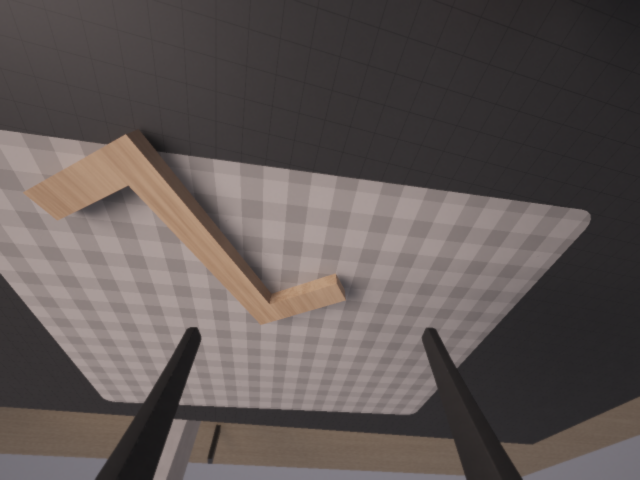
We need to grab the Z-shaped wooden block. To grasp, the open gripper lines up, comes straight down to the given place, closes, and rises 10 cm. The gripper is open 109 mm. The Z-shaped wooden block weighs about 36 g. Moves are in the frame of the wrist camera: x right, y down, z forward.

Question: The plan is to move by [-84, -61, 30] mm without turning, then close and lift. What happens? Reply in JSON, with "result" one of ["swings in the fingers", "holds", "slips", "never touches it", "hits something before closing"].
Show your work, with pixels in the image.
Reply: Open fingertips: [82, 212] and [265, 214]
Their height above the table: 7 mm
Way in: a finger hits the Z-shaped wooden block at [74, 208].
Answer: {"result": "hits something before closing"}
